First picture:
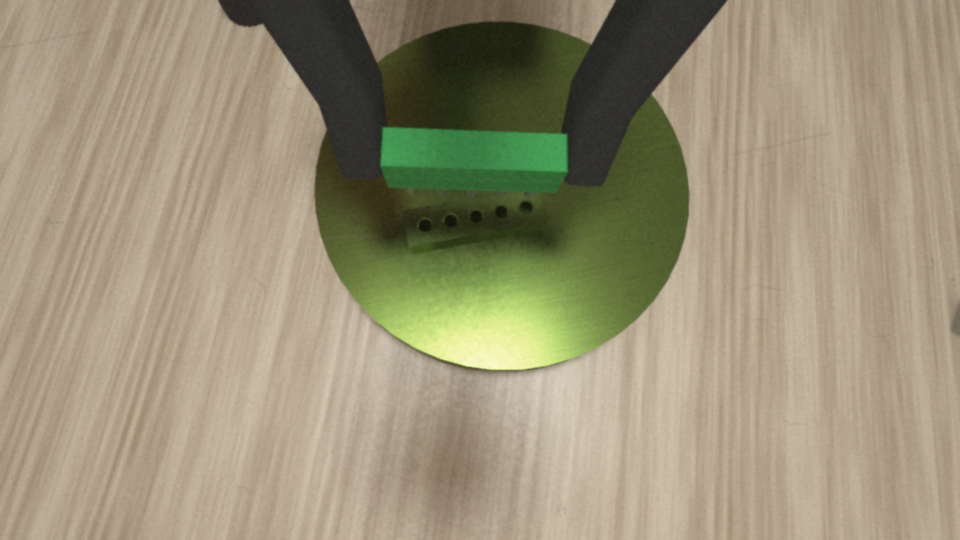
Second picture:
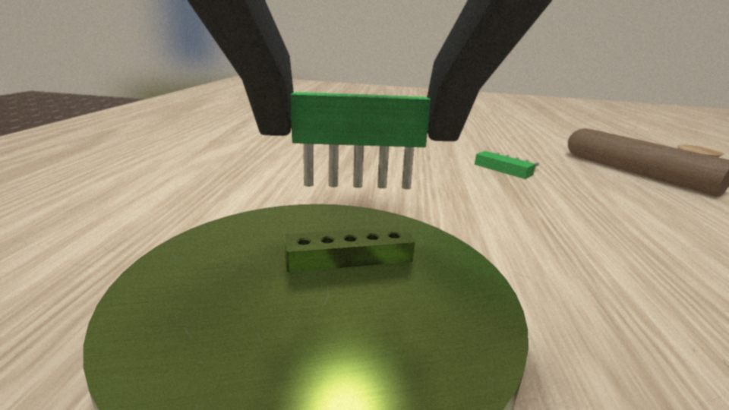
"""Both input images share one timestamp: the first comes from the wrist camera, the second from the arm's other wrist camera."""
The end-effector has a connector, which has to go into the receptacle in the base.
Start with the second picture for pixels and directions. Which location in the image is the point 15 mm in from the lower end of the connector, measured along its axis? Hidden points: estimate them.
(359, 141)

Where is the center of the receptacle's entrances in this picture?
(350, 238)

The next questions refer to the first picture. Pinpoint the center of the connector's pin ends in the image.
(471, 192)

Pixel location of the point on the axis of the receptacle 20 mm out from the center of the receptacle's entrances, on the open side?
(477, 189)

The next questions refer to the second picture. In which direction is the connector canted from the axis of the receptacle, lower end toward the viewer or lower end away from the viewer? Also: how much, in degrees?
4° toward

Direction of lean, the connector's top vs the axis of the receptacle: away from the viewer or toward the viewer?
Away

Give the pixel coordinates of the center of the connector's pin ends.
(357, 186)

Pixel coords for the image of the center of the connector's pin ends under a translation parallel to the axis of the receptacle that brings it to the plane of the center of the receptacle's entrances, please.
(355, 237)

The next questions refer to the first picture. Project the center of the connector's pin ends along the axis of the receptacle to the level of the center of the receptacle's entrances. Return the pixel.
(470, 216)

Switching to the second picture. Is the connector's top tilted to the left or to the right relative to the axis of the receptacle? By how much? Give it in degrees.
1° left

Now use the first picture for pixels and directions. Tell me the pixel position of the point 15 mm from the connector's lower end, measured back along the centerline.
(473, 172)

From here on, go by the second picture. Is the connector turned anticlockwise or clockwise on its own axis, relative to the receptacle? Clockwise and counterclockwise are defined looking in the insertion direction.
Clockwise

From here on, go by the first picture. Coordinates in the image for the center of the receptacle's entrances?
(476, 215)

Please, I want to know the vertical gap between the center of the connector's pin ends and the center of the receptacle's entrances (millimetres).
19.1

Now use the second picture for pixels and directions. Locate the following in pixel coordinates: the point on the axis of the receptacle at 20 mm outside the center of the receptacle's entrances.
(352, 184)

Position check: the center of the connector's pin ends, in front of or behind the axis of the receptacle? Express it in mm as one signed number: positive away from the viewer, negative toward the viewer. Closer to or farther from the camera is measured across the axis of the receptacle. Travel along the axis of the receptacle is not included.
+0.4
